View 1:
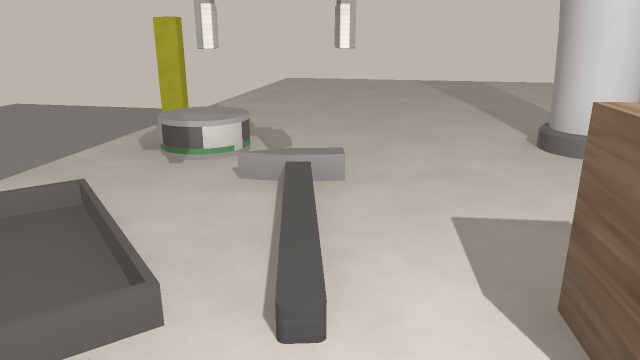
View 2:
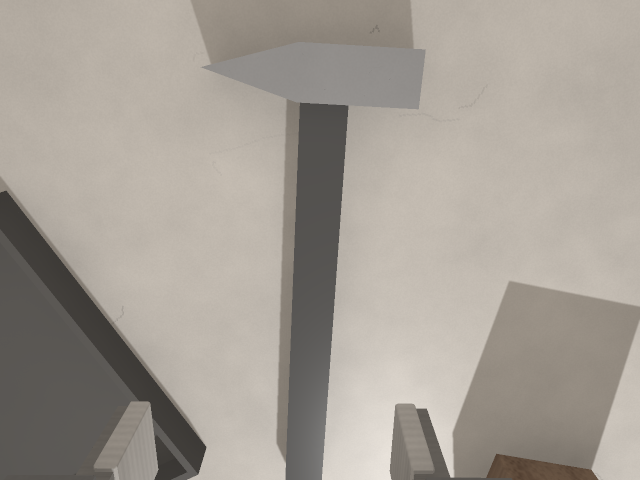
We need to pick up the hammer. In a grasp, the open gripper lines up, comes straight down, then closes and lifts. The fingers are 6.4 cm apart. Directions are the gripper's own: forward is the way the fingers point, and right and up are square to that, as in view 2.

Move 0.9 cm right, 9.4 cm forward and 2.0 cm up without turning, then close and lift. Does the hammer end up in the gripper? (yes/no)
yes

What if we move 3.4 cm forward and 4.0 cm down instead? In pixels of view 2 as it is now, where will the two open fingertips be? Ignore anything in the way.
[196, 456] and [370, 458]

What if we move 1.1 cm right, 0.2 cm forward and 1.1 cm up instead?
[194, 399] and [434, 401]

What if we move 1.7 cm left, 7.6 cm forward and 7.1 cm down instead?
[187, 440] and [321, 441]

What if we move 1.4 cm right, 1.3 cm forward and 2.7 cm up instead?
[210, 324] and [439, 326]
